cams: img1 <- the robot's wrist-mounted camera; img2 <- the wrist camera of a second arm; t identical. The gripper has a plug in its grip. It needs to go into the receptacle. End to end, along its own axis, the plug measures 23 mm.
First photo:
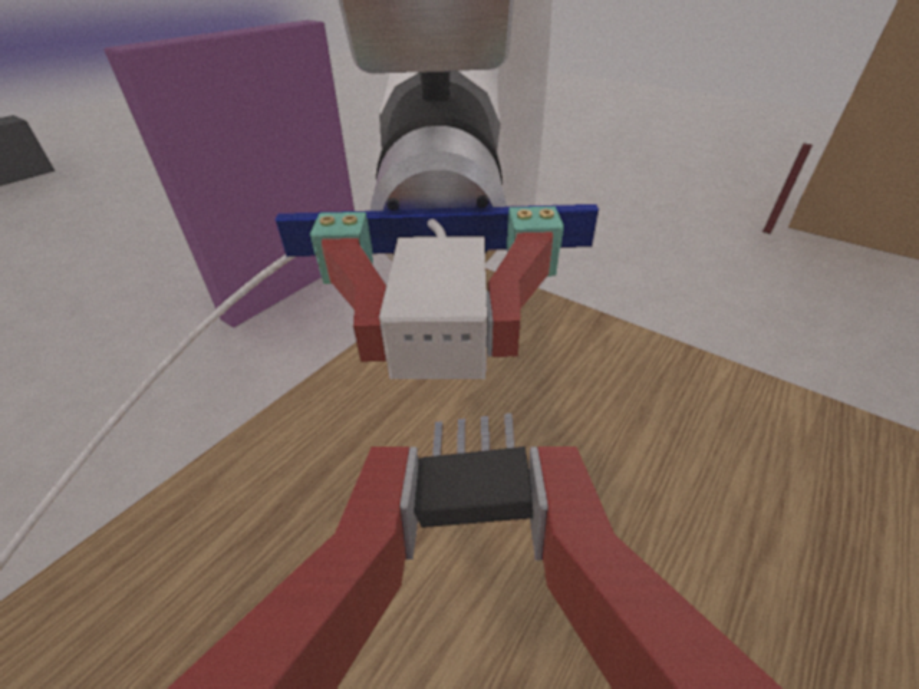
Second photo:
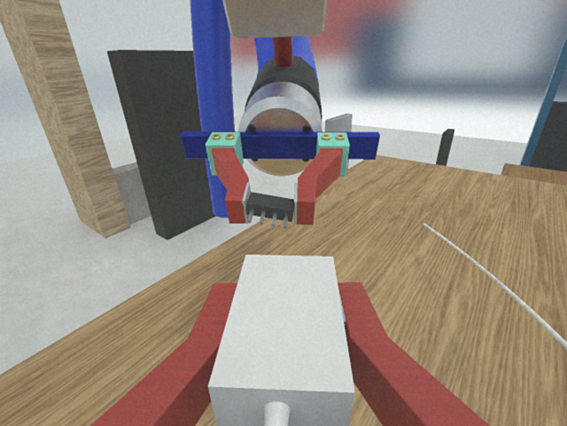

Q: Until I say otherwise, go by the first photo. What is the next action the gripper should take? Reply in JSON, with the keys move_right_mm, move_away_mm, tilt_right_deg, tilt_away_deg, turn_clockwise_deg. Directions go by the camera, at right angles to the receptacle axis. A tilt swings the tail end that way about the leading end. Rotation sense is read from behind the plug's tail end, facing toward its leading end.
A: {"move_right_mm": -9.5, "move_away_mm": 1.1, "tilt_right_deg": 0, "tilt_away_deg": 1, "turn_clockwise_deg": 10}
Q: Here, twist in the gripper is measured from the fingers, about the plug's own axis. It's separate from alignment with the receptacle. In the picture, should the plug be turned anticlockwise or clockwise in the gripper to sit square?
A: clockwise
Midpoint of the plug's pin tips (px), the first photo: (473, 419)
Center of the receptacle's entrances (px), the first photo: (437, 338)
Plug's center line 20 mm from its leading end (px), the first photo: (473, 502)
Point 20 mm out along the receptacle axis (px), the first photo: (432, 393)
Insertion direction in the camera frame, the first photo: [0.01, -0.65, 0.76]
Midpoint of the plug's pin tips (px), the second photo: (267, 224)
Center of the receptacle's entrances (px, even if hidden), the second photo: (286, 269)
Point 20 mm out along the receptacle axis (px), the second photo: (289, 237)
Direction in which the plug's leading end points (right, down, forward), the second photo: [-0.05, 0.47, -0.88]
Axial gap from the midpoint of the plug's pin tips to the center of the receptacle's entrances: 28.4 mm
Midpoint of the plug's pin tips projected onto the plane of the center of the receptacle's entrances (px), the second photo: (258, 267)
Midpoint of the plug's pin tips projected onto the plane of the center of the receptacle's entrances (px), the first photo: (473, 336)
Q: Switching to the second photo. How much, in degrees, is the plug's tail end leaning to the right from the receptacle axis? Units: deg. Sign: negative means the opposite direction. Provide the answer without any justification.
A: 0
